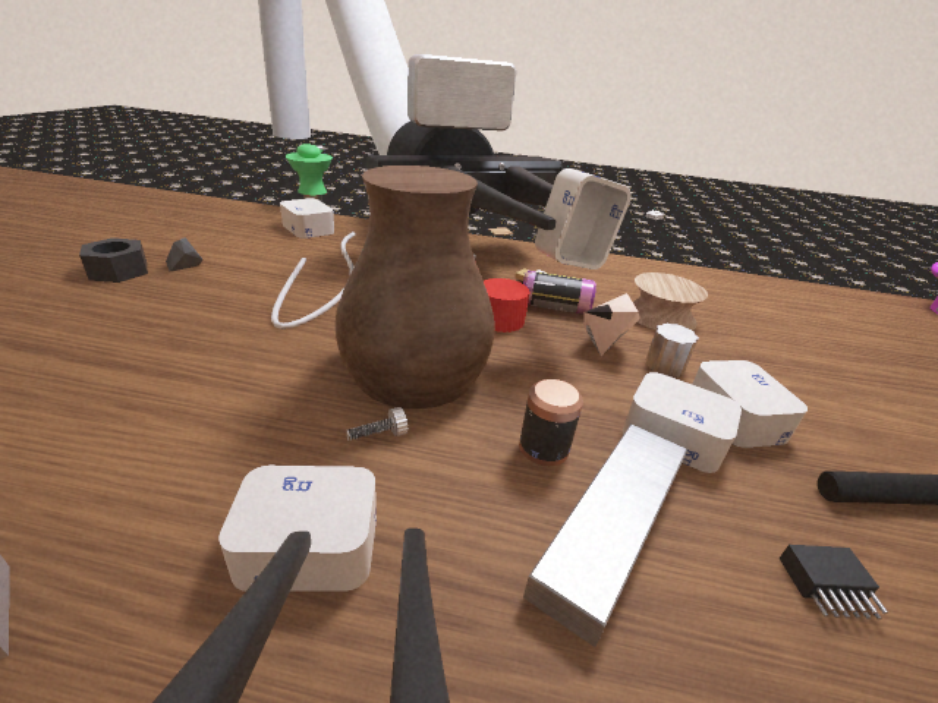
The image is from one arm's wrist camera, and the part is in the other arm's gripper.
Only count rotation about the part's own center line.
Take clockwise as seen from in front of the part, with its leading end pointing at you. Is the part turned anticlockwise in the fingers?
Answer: No

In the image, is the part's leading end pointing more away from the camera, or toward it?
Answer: Toward

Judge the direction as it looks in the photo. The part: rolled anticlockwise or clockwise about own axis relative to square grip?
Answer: Clockwise
